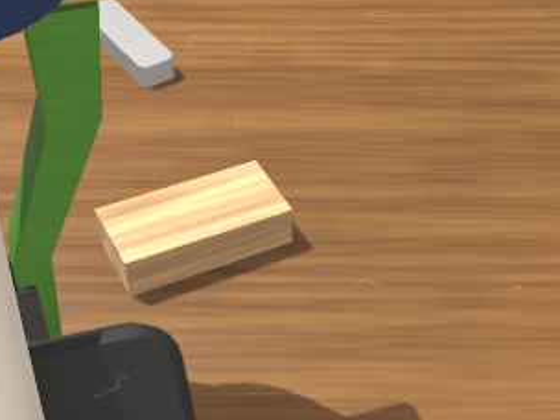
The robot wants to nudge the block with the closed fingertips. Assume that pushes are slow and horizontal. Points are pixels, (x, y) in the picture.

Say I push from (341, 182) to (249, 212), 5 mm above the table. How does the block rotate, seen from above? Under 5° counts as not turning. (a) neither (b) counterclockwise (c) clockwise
a
